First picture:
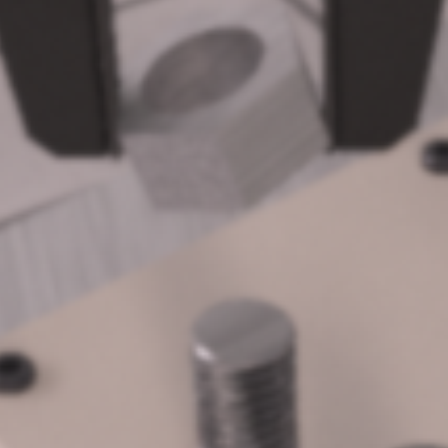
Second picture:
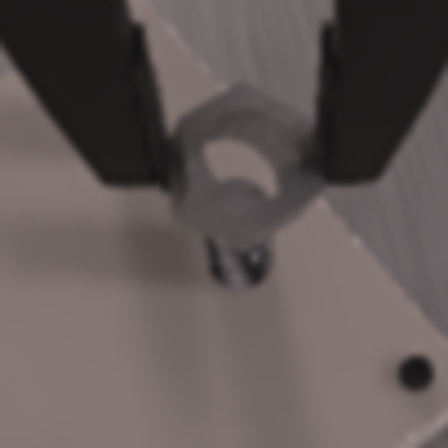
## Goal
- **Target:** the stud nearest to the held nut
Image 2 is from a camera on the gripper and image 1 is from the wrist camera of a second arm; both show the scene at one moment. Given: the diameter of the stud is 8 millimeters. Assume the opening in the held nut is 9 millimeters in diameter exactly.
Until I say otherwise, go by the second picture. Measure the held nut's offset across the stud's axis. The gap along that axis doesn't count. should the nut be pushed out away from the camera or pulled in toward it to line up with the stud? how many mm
pushed out away from the camera, 2.6 mm
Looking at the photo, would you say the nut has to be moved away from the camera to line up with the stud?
Yes
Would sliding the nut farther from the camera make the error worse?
No
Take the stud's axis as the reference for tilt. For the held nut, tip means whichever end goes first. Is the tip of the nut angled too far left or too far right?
Too far left
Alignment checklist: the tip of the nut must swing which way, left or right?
right
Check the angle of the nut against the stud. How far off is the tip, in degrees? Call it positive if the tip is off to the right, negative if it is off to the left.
-18°
